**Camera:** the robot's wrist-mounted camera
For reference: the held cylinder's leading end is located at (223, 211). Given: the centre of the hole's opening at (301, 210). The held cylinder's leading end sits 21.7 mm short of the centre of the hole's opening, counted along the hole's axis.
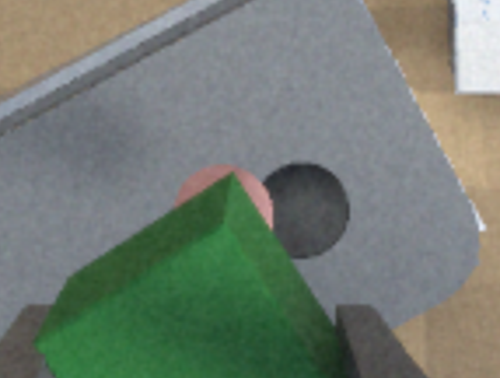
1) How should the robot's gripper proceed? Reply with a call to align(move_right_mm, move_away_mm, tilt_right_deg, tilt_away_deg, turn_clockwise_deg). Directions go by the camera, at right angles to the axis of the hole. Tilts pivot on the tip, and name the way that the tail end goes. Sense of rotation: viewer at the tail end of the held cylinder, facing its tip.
align(13.1, 10.4, 6, 1, 0)
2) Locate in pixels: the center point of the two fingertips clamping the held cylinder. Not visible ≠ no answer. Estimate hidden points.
(199, 321)
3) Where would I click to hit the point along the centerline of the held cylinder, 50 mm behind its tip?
(198, 345)
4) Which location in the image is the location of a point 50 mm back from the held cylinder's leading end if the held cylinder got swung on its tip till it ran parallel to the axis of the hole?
(243, 343)
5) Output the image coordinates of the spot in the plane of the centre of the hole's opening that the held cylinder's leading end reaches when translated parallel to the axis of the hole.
(218, 175)
